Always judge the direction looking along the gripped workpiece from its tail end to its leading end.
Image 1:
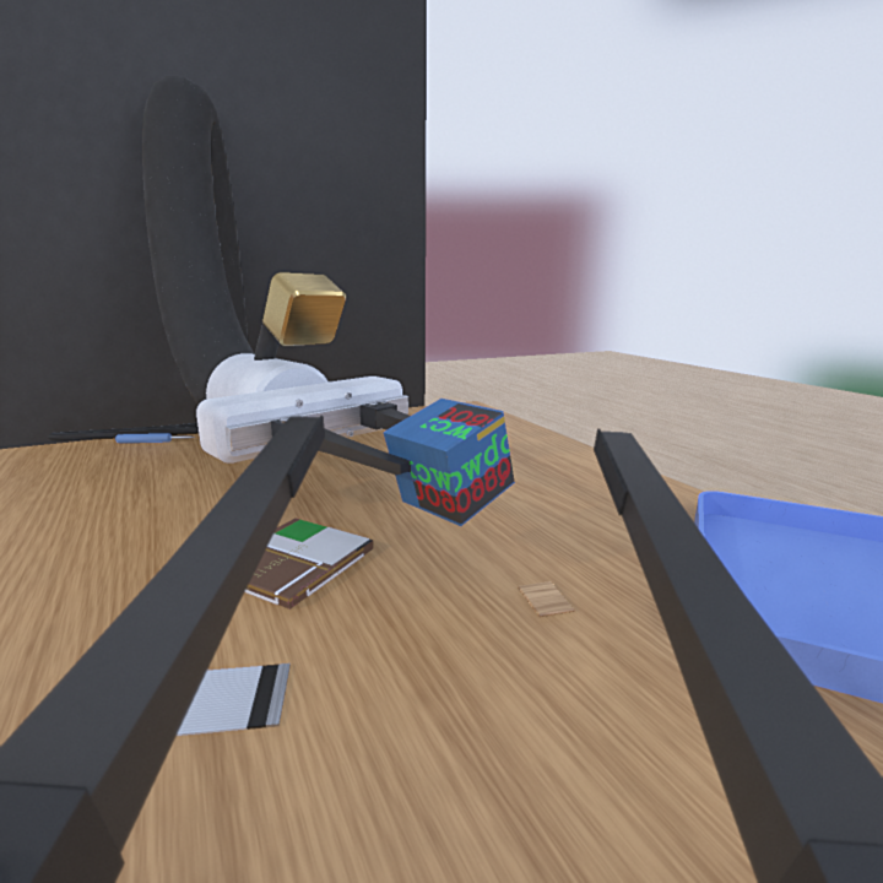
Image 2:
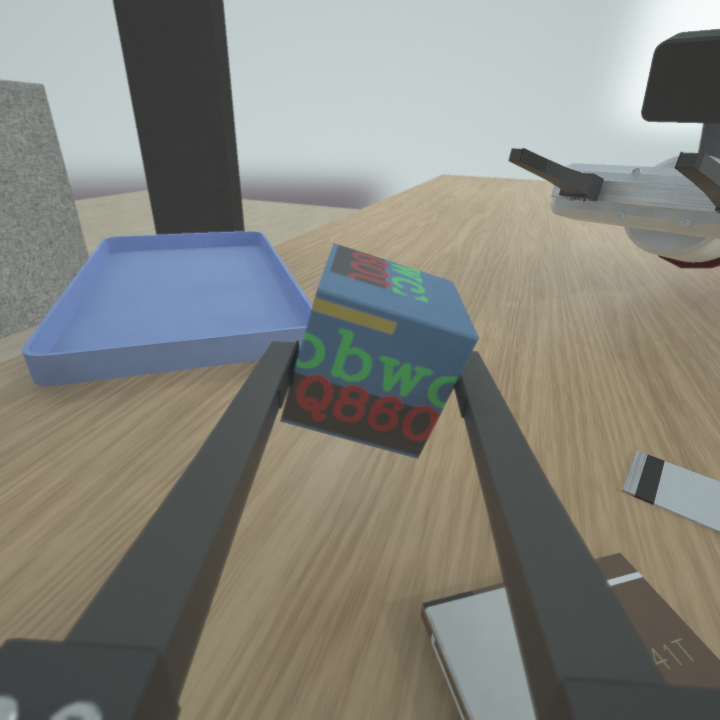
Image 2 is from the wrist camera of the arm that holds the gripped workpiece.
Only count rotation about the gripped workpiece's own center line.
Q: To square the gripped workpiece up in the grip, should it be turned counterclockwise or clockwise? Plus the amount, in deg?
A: Counterclockwise, 16 deg
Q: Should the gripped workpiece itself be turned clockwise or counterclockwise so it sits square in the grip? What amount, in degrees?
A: Counterclockwise, 16 deg
